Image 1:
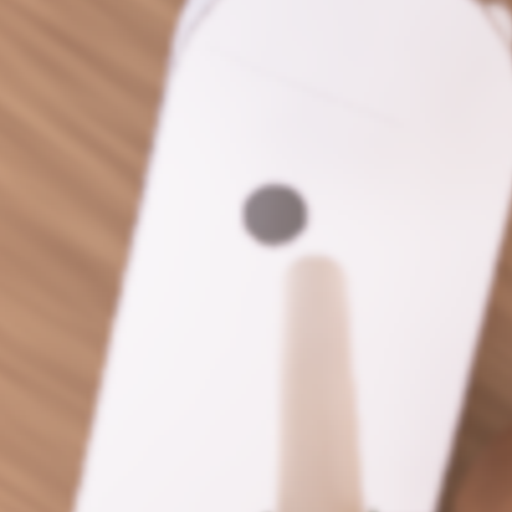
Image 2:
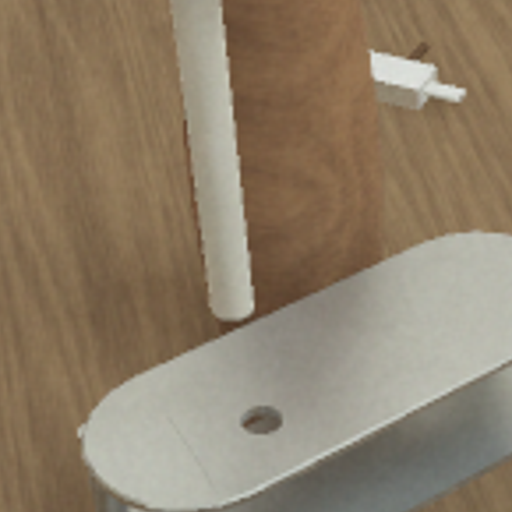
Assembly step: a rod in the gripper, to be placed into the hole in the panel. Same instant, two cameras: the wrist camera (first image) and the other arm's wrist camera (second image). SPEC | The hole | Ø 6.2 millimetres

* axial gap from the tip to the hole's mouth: 19 mm
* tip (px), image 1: (314, 287)
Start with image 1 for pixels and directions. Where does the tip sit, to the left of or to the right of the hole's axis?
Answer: right
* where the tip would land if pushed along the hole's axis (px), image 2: (244, 410)
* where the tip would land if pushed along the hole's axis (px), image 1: (312, 214)
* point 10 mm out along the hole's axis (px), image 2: (255, 366)
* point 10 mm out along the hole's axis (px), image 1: (274, 252)
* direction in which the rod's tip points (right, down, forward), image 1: [-0.02, -0.20, 0.98]
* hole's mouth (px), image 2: (261, 420)
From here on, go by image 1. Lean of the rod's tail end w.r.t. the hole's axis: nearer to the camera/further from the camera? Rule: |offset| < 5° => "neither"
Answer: neither
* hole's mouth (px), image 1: (275, 215)
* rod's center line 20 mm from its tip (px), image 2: (217, 180)
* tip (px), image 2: (232, 306)
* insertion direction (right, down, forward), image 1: [-0.02, -0.20, 0.98]
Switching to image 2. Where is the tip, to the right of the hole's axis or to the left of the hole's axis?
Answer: left
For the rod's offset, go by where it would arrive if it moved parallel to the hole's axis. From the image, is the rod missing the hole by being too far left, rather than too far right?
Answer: Yes
